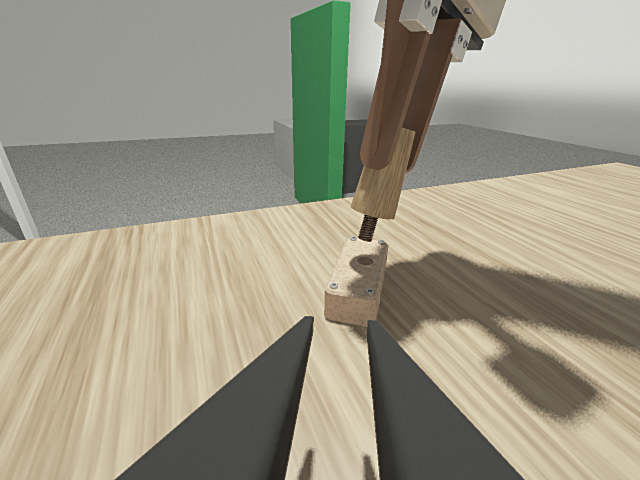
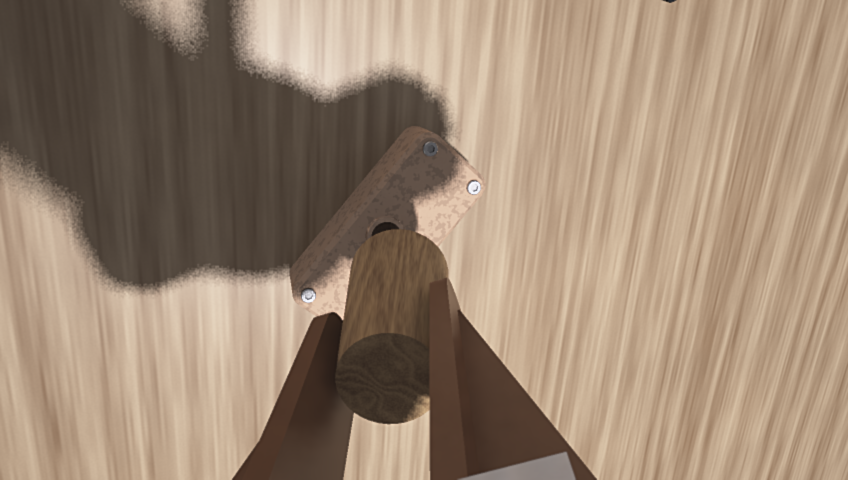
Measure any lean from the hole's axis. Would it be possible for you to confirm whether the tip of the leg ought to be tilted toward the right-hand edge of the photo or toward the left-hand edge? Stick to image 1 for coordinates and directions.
It ought to be tilted toward the right-hand edge.
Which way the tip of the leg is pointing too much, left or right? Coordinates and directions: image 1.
It points too much to the left.
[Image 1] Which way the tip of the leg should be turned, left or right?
It should be turned to the right.
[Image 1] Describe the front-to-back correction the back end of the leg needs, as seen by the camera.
Leaning toward the camera
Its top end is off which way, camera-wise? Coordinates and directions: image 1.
Away from the camera.
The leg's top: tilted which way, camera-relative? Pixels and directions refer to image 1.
Away from the camera.
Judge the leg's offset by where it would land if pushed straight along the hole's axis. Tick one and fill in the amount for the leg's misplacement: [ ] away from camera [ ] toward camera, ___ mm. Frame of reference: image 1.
Toward camera, 0.7 mm
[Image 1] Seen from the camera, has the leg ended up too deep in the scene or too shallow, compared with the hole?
Too shallow
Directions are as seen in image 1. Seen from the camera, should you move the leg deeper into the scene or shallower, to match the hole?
Deeper
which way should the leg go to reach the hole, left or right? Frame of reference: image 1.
right
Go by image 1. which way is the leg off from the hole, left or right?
left
